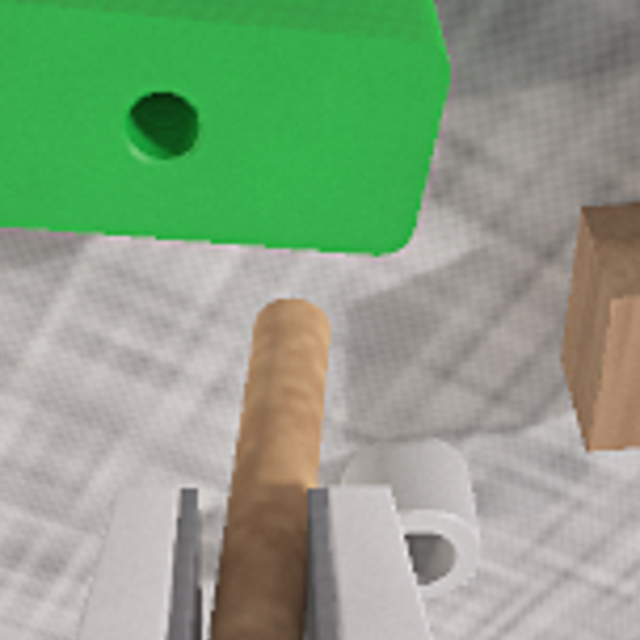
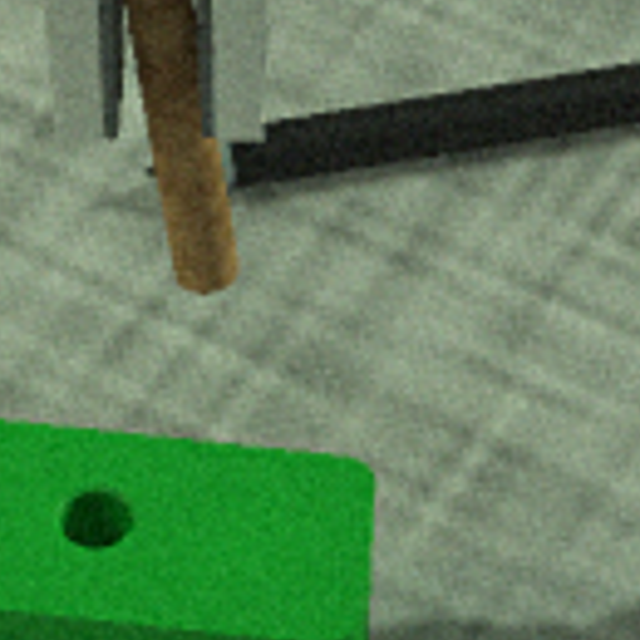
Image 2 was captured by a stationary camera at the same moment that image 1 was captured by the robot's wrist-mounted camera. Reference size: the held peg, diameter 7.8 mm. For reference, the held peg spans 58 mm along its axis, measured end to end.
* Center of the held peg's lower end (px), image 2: (206, 269)
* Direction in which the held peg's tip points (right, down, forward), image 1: [0.09, -0.75, 0.65]
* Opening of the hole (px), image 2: (95, 517)
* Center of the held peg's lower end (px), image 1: (292, 330)
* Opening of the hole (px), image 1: (162, 129)
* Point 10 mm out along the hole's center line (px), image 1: (162, 174)
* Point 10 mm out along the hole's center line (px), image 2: (94, 465)
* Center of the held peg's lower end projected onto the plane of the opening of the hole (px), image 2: (205, 501)
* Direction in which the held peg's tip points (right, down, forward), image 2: [0.12, 0.70, 0.70]
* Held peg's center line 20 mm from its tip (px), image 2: (185, 151)
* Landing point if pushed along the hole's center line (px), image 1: (273, 105)
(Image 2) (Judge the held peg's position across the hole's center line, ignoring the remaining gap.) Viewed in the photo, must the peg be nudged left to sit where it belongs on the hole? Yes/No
Yes
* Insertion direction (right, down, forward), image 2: [-0.01, 0.69, 0.72]
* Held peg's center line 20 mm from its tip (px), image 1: (276, 464)
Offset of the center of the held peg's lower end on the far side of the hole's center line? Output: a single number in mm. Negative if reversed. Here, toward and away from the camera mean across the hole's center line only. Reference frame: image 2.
+2.4
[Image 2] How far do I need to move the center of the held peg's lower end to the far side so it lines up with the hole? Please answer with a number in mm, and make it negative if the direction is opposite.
-2.4
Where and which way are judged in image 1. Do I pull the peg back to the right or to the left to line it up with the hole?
left
